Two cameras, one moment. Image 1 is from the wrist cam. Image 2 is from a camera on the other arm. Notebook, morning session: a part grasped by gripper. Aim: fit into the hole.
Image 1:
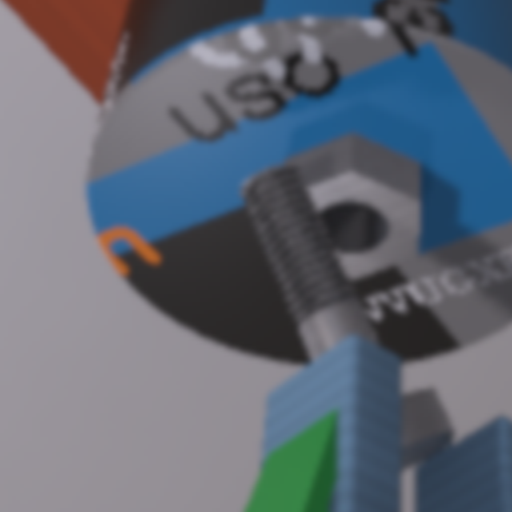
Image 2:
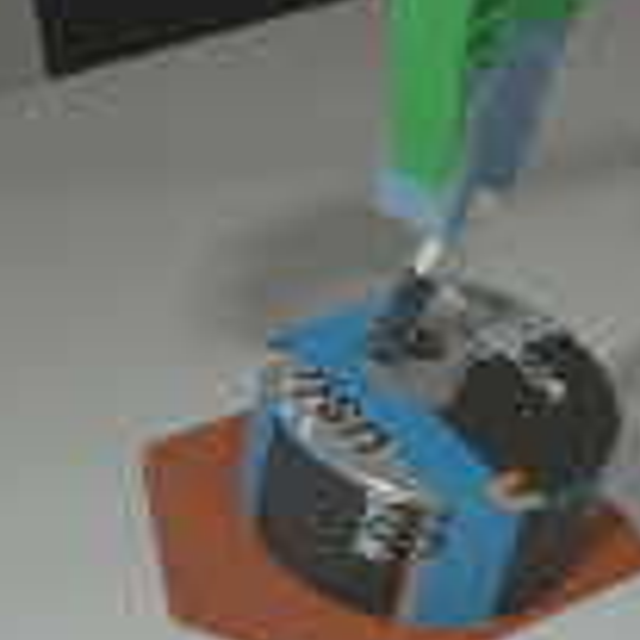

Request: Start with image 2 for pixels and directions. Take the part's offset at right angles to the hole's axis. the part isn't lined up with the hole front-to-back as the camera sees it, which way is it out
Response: forward, toward the camera

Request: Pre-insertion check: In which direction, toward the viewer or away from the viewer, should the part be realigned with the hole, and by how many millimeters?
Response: Away from the viewer, 9.3 mm

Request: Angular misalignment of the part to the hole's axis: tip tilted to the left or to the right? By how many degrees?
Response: left, 15 deg

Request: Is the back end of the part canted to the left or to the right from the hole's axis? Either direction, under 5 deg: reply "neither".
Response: right

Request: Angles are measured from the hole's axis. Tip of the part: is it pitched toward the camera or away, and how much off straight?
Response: Toward, 32°

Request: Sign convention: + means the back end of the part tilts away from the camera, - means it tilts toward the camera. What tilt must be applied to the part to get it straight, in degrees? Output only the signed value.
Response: -32

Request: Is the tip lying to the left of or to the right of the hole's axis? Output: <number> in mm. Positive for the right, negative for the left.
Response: -5.6

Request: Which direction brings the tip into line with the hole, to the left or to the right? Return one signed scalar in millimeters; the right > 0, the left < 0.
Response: +5.6
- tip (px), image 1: (269, 179)
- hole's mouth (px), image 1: (350, 228)
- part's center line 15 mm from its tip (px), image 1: (334, 326)
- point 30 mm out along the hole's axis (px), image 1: (339, 498)
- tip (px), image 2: (374, 364)
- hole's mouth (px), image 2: (422, 344)
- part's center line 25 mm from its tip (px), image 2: (464, 199)
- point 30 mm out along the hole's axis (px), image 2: (468, 163)
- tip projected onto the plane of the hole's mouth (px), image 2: (371, 374)
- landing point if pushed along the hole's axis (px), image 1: (270, 166)
